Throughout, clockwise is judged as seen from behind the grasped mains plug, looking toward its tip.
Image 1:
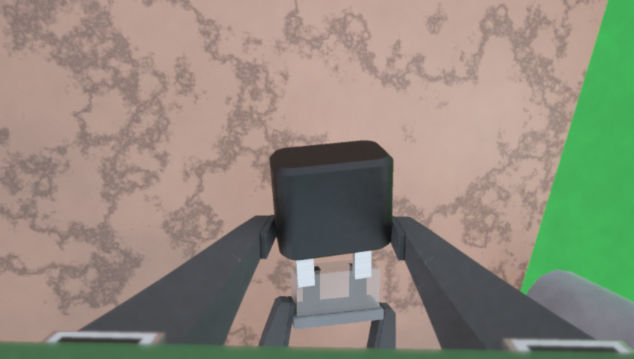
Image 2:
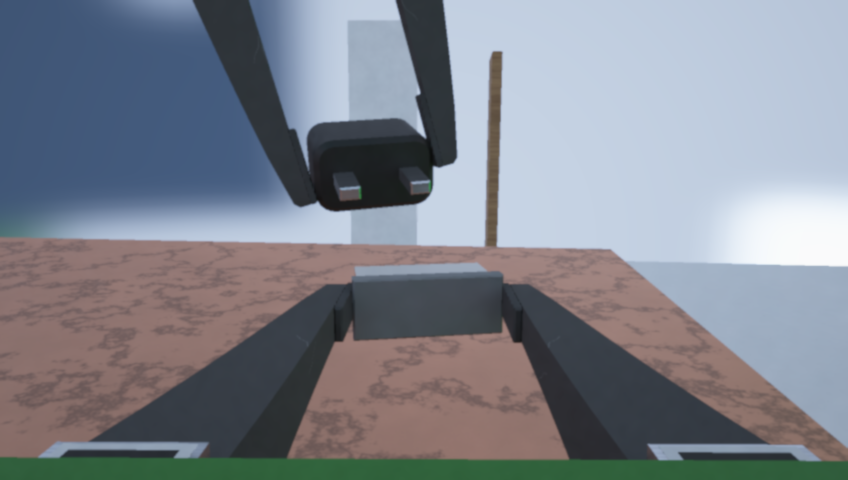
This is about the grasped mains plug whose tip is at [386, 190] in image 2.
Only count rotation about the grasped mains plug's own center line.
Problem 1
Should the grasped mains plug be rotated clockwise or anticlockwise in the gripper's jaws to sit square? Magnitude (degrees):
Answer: Clockwise, 12 deg
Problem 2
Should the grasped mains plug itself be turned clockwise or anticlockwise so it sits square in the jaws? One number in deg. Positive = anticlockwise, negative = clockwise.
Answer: -12
